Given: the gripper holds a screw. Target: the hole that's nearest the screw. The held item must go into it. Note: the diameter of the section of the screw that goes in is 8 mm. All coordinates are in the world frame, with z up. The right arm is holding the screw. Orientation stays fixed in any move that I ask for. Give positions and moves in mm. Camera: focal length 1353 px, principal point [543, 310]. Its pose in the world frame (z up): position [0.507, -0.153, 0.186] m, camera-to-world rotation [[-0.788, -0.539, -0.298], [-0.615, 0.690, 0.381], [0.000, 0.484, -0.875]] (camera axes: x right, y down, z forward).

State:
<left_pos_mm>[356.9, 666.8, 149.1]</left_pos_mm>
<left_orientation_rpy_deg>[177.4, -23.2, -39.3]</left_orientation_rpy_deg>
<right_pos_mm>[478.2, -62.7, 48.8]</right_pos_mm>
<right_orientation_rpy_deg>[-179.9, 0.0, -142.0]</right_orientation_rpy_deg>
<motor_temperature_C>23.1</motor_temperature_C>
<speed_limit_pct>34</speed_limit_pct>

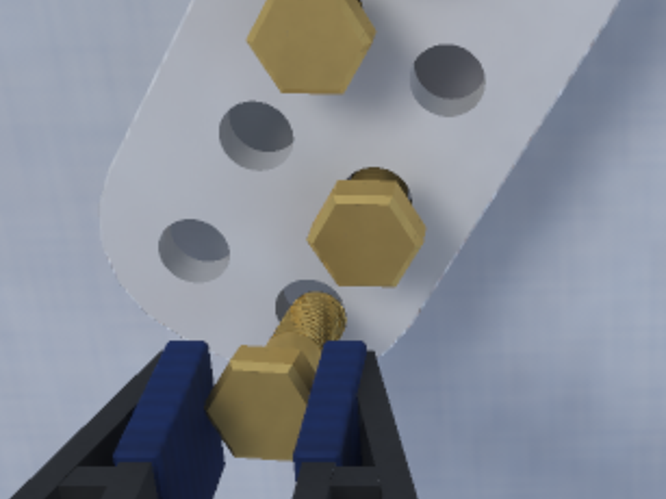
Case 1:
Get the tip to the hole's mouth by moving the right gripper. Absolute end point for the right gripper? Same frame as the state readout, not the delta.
[479.6, -62.5, 48.1]
